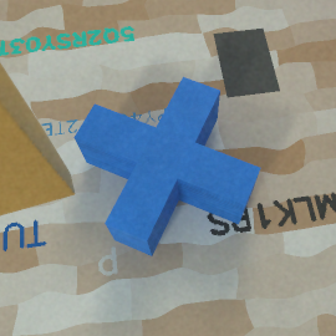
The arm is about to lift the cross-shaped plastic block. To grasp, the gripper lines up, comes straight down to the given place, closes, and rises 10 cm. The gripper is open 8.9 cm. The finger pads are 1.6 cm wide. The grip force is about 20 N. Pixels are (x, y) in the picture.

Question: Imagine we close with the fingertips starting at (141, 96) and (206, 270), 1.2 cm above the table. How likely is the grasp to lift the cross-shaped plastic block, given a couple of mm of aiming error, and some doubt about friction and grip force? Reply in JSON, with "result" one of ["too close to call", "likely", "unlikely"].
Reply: {"result": "likely"}
